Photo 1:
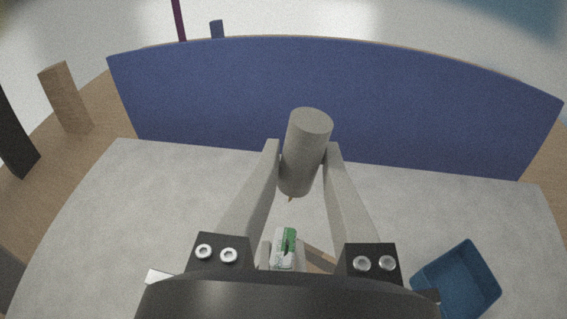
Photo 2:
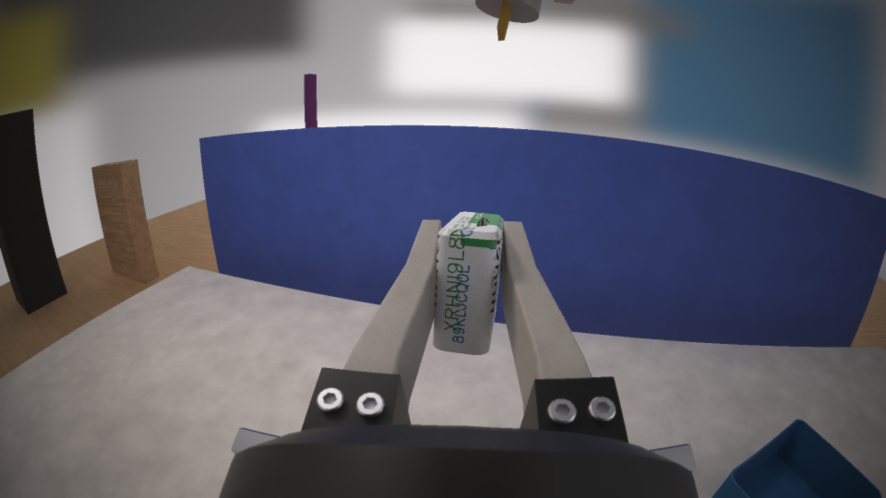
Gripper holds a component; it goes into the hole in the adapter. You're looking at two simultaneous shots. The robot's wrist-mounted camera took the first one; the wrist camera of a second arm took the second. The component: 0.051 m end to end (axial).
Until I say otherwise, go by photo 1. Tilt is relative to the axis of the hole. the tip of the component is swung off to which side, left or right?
left
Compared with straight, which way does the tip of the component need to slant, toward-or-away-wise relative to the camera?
Toward the camera
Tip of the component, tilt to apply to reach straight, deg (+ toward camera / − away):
3.5°
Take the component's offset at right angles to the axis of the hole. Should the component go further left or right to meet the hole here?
left
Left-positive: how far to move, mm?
2.1 mm
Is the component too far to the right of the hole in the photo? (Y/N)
Y
